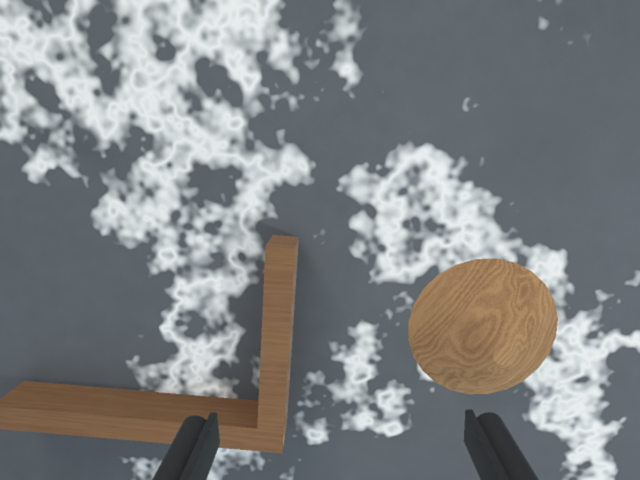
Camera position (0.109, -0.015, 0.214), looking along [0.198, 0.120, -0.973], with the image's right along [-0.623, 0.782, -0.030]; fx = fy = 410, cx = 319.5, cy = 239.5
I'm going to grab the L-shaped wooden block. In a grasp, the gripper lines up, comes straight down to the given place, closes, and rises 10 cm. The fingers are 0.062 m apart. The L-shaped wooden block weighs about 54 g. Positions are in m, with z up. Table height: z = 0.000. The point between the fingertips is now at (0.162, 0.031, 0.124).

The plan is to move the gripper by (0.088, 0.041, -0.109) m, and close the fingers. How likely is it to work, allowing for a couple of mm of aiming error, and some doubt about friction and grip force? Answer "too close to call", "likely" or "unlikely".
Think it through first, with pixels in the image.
Open fingertips: (240, 440) and (349, 439)
Their height above the table: 0.014 m
Way in: a finger hits the L-shaped wooden block at (235, 448).
Answer: unlikely

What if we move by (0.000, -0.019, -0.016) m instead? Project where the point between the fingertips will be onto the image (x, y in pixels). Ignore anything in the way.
(286, 350)

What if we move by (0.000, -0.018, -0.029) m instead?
(293, 331)

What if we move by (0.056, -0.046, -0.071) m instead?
(173, 343)

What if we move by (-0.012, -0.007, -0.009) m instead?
(349, 357)

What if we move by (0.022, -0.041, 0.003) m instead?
(153, 400)

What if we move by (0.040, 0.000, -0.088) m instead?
(284, 357)

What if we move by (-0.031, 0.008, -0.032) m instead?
(420, 307)

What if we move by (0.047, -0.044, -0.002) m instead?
(99, 446)
